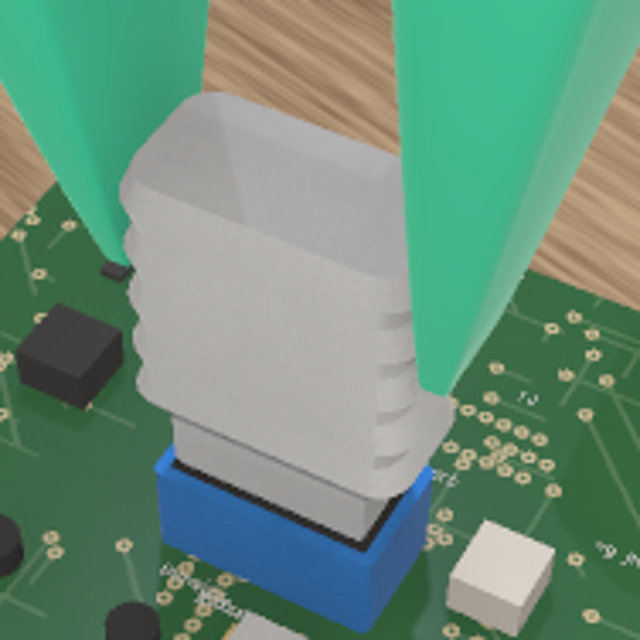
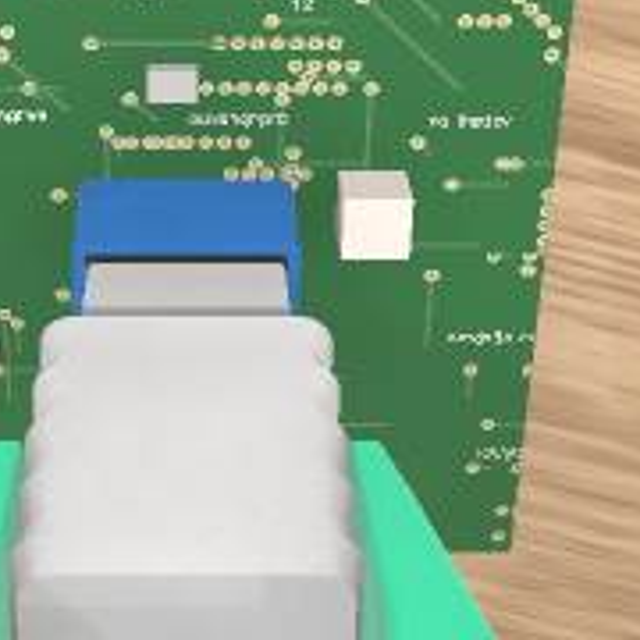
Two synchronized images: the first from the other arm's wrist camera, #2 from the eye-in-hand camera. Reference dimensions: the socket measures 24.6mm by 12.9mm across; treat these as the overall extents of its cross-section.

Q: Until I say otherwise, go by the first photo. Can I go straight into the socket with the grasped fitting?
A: Yes. It's lined up and straight, so slide it straight in.
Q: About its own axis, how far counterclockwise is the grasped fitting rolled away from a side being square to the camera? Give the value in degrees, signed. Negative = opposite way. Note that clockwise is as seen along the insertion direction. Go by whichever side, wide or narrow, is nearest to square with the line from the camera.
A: -29
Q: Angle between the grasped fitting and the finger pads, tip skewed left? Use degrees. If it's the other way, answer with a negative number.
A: 0
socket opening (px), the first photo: (294, 469)
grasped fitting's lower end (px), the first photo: (294, 466)
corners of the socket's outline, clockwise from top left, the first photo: (228, 391), (419, 472), (364, 554), (169, 466)
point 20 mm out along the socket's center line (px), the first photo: (295, 345)
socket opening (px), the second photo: (186, 298)
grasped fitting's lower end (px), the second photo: (186, 301)
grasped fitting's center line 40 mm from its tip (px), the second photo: (186, 619)
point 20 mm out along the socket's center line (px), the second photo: (186, 432)
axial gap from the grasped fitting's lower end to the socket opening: 0.0006 m
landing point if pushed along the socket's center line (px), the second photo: (186, 298)
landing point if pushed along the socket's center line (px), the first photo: (294, 469)
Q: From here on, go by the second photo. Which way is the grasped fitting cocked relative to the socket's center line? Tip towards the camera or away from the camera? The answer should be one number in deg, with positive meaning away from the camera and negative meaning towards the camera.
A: 0
